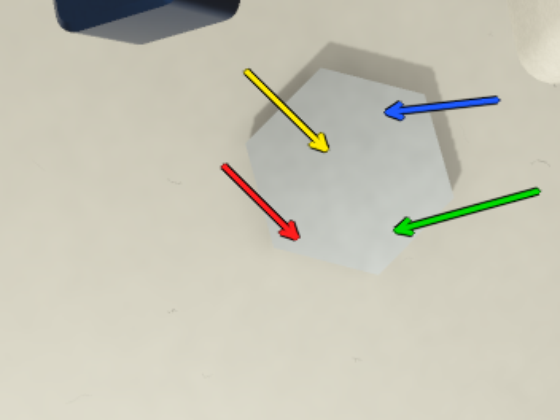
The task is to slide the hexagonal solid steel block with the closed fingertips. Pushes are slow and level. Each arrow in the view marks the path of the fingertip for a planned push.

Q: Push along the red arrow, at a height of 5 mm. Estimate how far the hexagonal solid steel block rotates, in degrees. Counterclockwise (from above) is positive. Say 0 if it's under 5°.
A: 18
